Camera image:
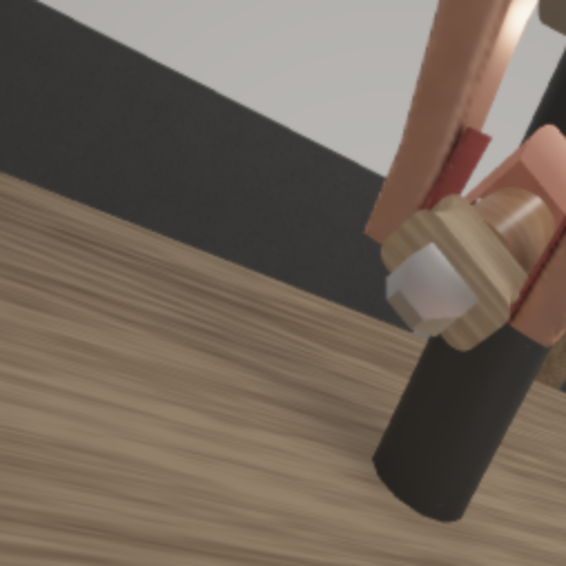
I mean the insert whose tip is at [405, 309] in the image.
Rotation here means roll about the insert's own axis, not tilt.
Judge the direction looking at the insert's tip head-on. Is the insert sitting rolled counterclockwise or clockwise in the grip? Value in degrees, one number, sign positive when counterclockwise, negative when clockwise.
-21

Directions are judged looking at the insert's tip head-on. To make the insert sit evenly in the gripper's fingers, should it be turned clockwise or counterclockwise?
counterclockwise

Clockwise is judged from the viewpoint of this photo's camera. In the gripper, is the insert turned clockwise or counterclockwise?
clockwise

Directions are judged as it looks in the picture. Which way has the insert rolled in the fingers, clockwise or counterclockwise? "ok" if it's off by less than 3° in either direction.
clockwise
